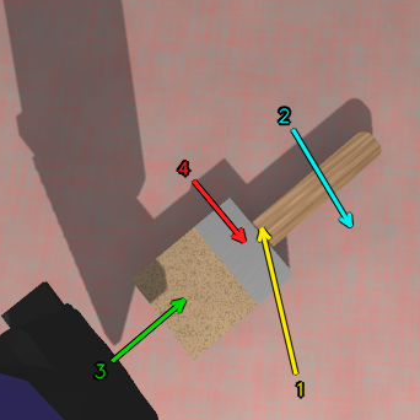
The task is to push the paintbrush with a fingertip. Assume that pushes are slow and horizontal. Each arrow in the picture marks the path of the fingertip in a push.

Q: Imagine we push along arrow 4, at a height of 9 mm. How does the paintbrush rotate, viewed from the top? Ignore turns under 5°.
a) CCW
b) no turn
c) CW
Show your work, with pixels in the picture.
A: The push goes from (194, 181) to (243, 240).
In the picture, it goes mostly down.
The center of mass is at (249, 245).
The push's line passes through the center of mass.
Pushing down, through the center of mass, slides it with almost no turn.
Answer: b
